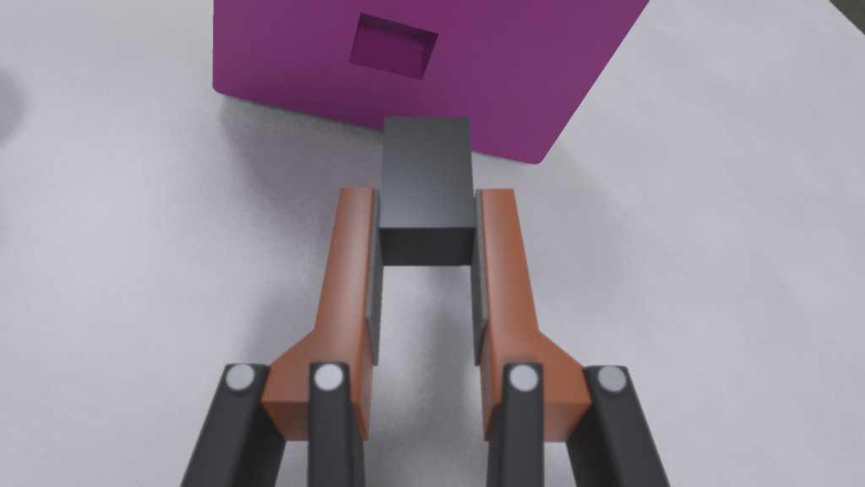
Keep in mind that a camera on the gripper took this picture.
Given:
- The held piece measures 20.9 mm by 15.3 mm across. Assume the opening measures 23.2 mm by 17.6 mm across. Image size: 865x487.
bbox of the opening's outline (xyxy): [348, 12, 439, 80]
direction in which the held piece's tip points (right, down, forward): [0.00, -0.82, 0.57]

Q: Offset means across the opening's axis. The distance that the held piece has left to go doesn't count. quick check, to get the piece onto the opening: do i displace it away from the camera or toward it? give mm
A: away from the camera, 1.5 mm

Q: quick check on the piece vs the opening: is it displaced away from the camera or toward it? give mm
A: toward the camera, 1.5 mm
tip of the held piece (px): (426, 139)
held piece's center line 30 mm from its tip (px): (427, 233)
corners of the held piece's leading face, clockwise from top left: (384, 116), (469, 116), (465, 159), (387, 159)

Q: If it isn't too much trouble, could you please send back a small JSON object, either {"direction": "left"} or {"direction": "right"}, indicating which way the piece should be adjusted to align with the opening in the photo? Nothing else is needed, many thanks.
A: {"direction": "left"}

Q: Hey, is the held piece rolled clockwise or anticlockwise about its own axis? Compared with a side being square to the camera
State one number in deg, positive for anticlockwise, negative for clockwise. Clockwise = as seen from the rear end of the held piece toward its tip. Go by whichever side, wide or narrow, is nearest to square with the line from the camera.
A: 0
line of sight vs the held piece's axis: 45 degrees

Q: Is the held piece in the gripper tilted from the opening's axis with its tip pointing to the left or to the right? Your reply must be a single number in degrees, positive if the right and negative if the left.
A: 0

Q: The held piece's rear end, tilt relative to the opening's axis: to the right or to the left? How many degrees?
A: 0 degrees
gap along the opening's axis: 38.6 mm
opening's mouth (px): (392, 48)
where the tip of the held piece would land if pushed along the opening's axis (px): (427, 45)
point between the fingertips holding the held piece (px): (427, 219)
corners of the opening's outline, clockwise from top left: (360, 12), (439, 33), (421, 80), (348, 62)

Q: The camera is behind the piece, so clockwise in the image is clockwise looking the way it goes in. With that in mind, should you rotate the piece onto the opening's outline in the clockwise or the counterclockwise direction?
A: Rotate it in the clockwise direction.
